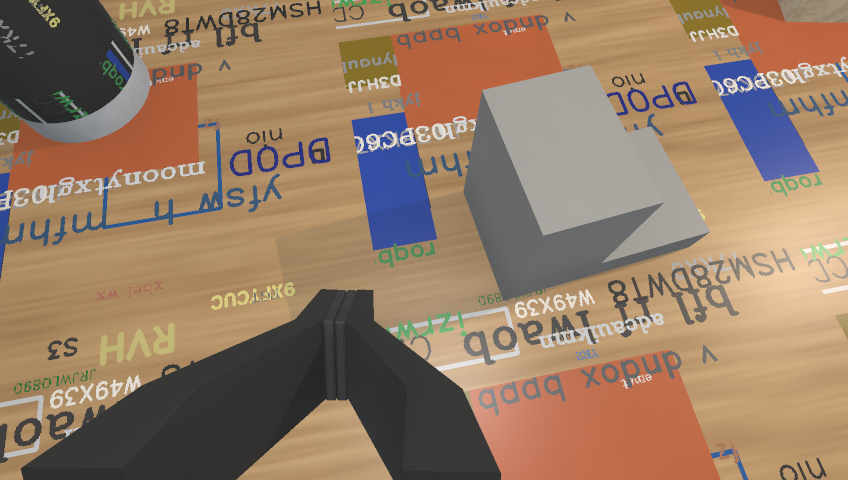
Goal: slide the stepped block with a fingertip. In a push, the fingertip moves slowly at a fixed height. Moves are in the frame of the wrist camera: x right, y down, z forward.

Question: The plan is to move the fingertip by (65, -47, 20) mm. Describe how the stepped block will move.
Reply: It slides along with almost no turn.

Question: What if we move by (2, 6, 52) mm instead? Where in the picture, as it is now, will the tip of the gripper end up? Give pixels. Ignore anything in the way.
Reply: (375, 316)

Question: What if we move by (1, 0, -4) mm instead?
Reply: (351, 327)

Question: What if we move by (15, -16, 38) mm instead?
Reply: (406, 260)
